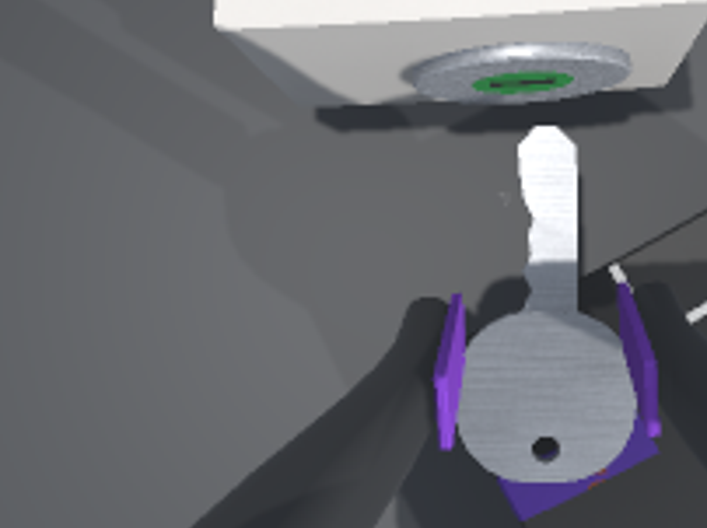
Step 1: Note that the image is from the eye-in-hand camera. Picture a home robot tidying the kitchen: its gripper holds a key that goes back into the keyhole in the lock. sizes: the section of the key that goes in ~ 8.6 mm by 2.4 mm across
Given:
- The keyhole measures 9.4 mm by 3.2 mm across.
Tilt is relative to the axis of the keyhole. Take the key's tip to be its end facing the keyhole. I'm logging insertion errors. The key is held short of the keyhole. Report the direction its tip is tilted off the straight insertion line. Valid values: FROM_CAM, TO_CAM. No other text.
TO_CAM
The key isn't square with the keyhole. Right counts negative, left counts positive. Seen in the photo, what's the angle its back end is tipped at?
3.7°
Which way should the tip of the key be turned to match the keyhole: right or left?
Left
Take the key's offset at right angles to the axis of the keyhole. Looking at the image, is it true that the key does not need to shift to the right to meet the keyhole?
Yes
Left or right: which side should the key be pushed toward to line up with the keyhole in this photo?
left
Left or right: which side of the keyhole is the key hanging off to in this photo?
right
